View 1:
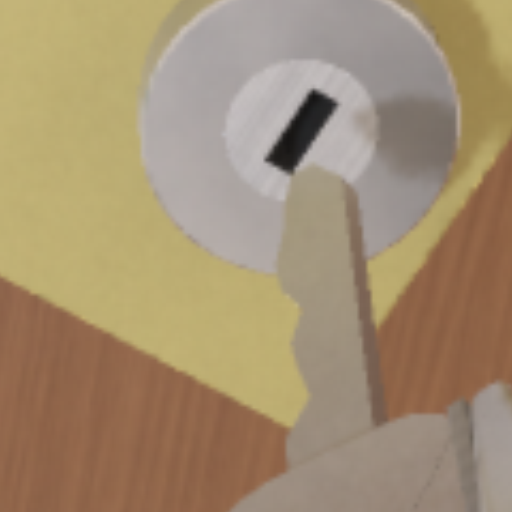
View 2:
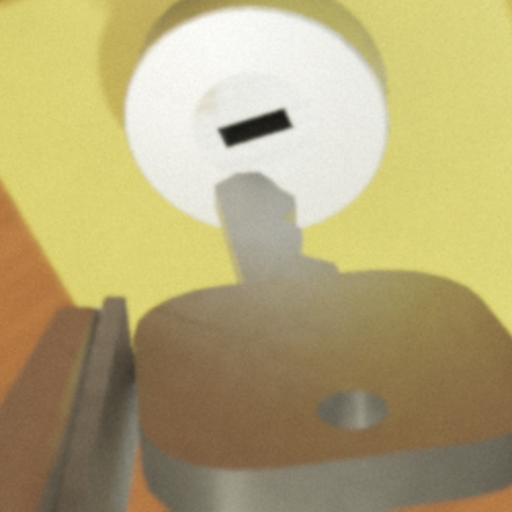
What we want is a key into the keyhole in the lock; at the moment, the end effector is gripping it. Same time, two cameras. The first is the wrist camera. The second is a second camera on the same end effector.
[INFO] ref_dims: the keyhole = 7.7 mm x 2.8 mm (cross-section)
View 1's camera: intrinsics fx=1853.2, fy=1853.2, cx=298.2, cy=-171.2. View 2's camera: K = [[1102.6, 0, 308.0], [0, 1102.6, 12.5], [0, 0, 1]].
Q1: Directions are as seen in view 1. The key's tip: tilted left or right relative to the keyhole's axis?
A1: right
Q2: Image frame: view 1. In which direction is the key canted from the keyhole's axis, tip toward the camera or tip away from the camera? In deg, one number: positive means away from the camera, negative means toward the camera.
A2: -21
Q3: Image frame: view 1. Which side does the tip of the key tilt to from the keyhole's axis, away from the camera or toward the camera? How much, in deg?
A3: toward, 21°
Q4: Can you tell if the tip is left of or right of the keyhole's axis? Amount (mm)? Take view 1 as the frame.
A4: left, 0.2 mm
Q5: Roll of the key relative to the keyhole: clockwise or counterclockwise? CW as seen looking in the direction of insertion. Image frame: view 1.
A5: clockwise
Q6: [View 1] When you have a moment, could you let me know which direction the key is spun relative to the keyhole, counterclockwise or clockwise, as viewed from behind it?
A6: Clockwise
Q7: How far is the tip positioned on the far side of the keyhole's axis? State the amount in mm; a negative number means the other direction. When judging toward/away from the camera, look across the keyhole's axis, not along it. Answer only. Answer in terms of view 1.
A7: -0.2
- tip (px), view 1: (309, 176)
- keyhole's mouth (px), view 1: (301, 131)
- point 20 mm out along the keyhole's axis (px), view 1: (324, 237)
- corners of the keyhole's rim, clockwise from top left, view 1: (312, 87), (339, 102), (291, 175), (263, 160)
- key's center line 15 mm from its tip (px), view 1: (324, 324)
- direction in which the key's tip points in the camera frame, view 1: [-0.07, -0.57, 0.82]
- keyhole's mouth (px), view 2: (255, 127)
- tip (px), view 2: (248, 182)
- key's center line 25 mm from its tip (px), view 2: (291, 286)
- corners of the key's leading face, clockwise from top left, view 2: (236, 172), (258, 170), (259, 192), (237, 194)
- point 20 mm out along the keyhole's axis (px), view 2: (235, 250)
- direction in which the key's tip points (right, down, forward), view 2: [-0.18, -0.16, 0.97]
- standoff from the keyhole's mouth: 9.4 mm
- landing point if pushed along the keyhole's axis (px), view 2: (256, 129)
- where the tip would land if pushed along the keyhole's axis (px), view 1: (299, 130)
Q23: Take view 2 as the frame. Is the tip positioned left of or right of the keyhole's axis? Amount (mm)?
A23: right, 0.1 mm
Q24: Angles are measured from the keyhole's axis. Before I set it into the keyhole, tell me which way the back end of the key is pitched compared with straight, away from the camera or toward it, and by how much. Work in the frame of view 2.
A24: Toward the camera by 19°
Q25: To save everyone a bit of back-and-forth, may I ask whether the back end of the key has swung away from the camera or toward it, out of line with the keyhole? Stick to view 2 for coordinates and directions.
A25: Toward
